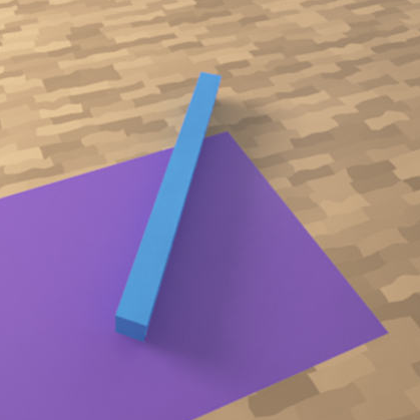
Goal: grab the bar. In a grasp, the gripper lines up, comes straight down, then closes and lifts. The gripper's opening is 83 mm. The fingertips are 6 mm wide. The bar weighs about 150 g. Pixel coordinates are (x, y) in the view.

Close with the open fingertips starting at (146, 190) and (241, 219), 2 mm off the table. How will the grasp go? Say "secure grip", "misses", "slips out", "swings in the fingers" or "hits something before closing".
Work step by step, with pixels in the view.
Way in: clear.
The fingers overlap it by 28 mm from their tips.
Width at the pads: 21 mm
Once gripped, the pads press on it about 5° from head-on.
Weight: about 150 g
Center of mass: (177, 181), 9 mm horizontally from the middle of where it's gripped
The pads can hold that.
Answer: secure grip
